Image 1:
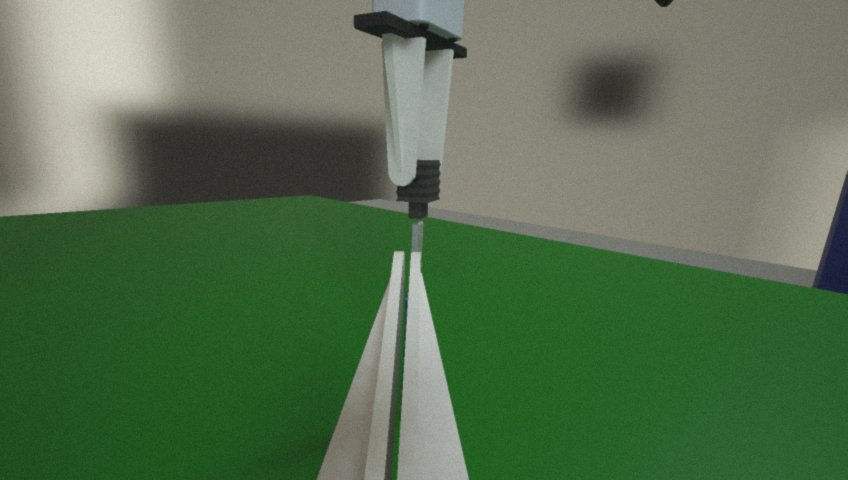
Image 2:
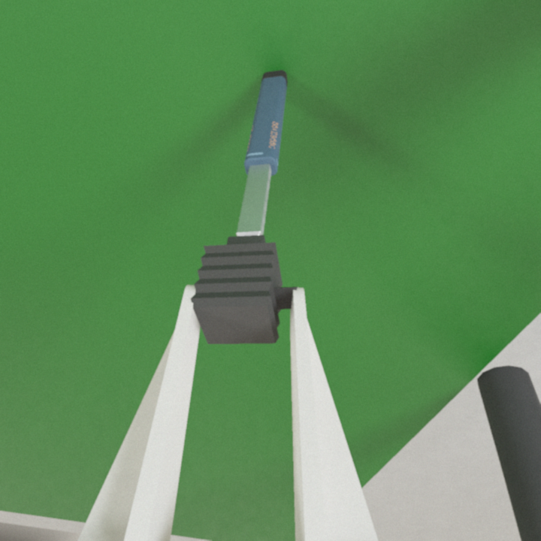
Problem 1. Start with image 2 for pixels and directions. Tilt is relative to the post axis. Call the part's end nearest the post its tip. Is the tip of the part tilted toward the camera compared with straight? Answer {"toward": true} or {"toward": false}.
{"toward": true}

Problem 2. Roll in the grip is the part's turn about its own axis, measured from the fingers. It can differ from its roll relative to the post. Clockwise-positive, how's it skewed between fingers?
-9°

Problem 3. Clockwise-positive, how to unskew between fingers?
+9°
